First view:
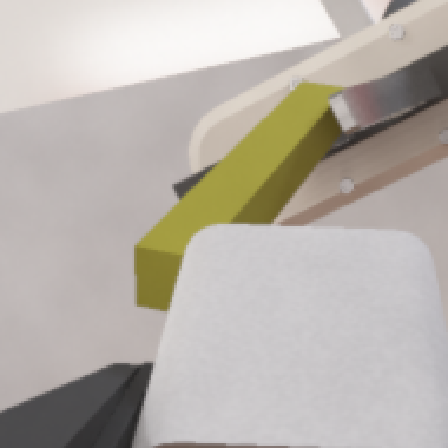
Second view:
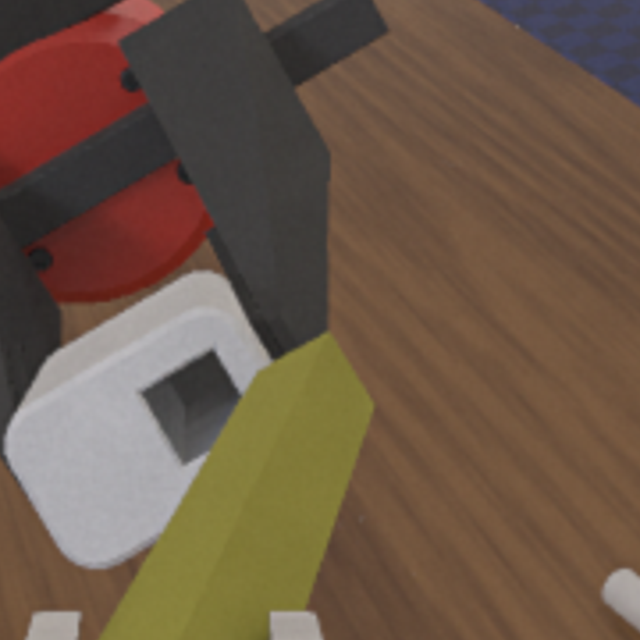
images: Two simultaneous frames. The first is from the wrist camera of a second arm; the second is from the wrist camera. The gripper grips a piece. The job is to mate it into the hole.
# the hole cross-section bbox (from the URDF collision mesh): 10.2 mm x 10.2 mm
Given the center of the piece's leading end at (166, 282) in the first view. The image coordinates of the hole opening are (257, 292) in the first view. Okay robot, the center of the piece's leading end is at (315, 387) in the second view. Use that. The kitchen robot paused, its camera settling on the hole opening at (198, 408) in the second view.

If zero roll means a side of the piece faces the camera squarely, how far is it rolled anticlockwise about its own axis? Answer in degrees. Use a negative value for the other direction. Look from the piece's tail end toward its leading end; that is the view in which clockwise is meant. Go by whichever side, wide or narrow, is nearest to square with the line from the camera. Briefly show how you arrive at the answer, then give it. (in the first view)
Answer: Across its leading end, its midline runs from (135, 276) to (198, 288)
Square to the camera, that would run from (140, 259) to (192, 305)
So it's rolled about 36° clockwise
So: -36
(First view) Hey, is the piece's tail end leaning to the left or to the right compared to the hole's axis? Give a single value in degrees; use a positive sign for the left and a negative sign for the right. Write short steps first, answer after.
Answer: Leading end at (166, 282)
50 mm back along its center line: (277, 157)
If it were straight, that would be at (206, 146)
The difference has a component of 71.7 px to the right
At about 5.39 px/mm, that's 71.7 / 5.39 = 13.3 mm
Its tail end leans asin(13.3 / 50) = 15° that way, so its leading end points to the left
So: -15
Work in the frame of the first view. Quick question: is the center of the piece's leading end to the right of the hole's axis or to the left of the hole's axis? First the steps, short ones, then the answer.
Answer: Leading end at (166, 282), hole at (257, 292)
Gap along the axis ≈ 7.5 mm
Pushed straight in, it lands at (158, 311)
Its miss has a component of 92.9 px to the left
Scale that way ≈ 7.52 px/mm
Offset = 92.9 / 7.52 = 12.4 mm
So: Left
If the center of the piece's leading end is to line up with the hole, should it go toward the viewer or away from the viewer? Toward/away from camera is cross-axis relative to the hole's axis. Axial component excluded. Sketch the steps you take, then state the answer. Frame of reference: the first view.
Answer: Leading end at (166, 282), hole at (257, 292)
Gap along the axis ≈ 7.5 mm
Pushed straight in, it lands at (158, 311)
Its miss has a component of 38.2 px away from the viewer
Scale that way ≈ 6.35 px/mm
Offset = 38.2 / 6.35 = 6.0 mm
So: Toward
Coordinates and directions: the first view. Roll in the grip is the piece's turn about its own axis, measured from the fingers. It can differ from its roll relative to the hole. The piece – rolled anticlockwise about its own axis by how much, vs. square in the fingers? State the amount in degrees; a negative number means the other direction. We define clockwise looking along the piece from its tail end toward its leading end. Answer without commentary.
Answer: 32
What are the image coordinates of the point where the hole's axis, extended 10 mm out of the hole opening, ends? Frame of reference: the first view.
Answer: (261, 255)
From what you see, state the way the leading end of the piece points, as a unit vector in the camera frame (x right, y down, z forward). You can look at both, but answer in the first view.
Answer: [-0.29, 0.42, -0.86]
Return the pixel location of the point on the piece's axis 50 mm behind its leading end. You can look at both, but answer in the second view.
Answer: (227, 577)
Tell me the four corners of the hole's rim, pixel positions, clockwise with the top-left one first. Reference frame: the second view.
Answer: (139, 393), (214, 349), (258, 423), (183, 467)
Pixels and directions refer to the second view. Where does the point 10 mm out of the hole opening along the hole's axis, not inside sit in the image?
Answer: (199, 424)
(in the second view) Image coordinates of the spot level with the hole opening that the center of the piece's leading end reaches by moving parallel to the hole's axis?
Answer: (310, 376)
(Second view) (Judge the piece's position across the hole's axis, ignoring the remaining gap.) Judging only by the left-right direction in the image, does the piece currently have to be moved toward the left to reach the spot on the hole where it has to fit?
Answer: Yes
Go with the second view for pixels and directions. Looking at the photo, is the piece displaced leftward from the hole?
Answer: No
